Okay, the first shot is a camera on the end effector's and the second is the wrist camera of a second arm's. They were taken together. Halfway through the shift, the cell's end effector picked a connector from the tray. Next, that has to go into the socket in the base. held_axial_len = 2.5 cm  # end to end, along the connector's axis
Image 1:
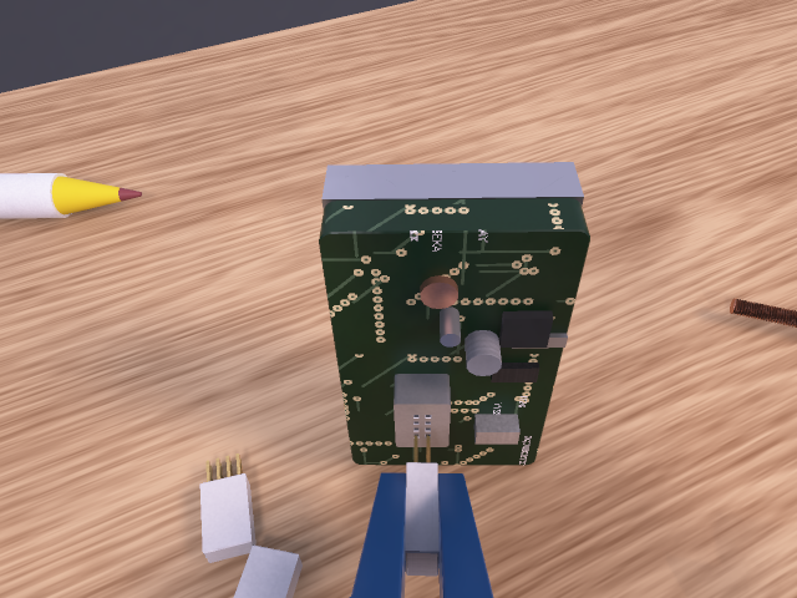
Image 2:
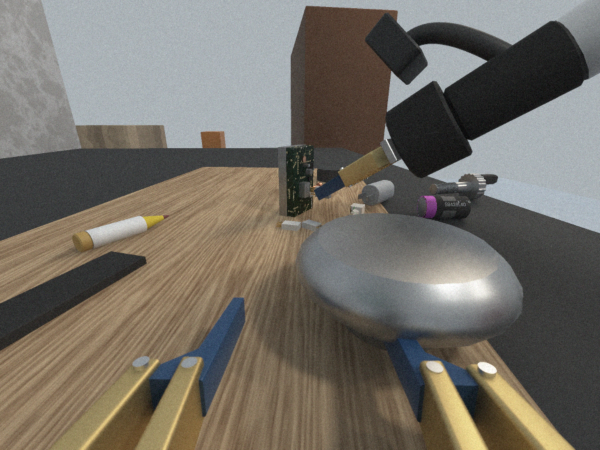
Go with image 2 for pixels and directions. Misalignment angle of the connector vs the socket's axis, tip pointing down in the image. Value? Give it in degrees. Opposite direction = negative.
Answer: -0.1
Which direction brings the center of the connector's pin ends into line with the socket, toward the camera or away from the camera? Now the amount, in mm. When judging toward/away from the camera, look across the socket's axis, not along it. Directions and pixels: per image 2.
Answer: 0 mm
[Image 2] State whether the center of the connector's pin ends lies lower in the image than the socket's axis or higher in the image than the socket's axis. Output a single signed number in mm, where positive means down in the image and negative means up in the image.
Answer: 0
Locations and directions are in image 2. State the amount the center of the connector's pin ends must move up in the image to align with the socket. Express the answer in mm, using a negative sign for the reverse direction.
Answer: 0
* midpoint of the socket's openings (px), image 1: (422, 426)
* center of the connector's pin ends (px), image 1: (422, 446)
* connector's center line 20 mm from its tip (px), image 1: (422, 539)
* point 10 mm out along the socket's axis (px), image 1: (422, 468)
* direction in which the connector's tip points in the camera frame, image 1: [0.02, -0.72, 0.69]
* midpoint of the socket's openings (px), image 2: (307, 190)
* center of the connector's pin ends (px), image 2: (310, 190)
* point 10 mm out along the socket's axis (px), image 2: (314, 191)
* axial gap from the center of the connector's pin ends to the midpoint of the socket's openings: 5 mm
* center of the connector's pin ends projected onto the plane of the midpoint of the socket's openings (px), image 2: (307, 190)
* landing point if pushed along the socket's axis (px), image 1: (421, 426)
